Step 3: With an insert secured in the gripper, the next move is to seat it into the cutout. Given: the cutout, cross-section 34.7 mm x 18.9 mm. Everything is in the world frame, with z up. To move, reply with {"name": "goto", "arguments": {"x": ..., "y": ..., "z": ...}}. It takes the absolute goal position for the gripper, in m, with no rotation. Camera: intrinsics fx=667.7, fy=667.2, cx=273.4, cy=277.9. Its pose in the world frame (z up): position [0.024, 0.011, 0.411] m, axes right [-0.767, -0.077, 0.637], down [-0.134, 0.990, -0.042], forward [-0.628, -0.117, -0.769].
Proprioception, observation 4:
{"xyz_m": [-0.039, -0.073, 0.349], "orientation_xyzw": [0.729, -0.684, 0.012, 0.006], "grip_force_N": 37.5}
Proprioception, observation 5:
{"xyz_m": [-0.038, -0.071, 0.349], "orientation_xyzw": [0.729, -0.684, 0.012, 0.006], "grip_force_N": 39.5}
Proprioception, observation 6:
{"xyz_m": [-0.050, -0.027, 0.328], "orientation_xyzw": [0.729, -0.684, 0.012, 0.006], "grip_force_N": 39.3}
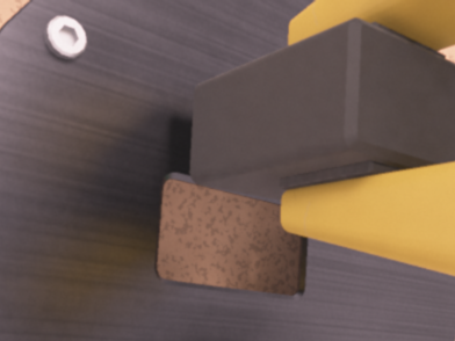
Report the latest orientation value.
[0.729, -0.684, 0.012, 0.006]

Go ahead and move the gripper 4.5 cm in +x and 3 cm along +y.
{"name": "goto", "arguments": {"x": -0.005, "y": 0.003, "z": 0.328}}
